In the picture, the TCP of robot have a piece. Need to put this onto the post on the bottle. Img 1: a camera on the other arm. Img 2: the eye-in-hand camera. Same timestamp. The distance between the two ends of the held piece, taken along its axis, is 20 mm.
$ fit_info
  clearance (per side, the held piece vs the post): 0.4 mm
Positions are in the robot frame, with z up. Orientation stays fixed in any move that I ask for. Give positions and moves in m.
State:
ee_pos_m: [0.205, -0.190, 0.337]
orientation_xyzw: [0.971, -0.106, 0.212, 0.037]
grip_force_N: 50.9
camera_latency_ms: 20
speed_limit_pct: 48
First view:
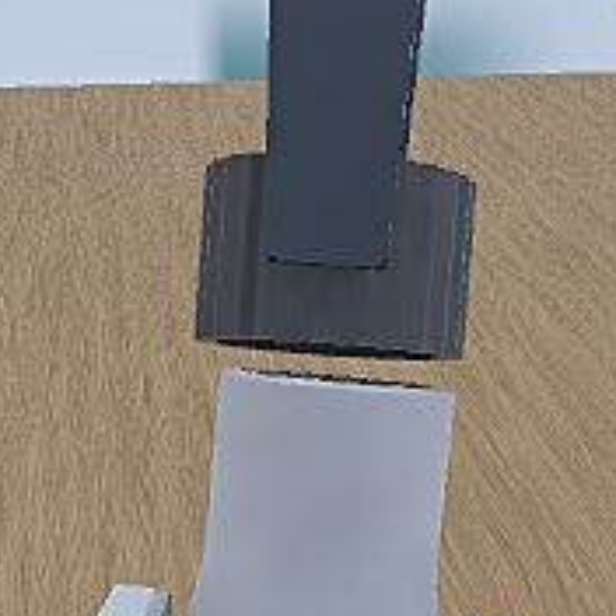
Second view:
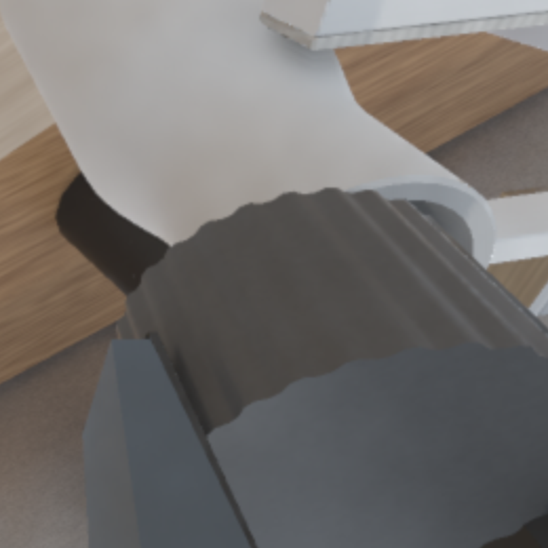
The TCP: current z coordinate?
0.337

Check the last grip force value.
50.9 N

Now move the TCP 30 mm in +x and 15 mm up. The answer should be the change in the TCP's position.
[0.030, 0.000, 0.015]
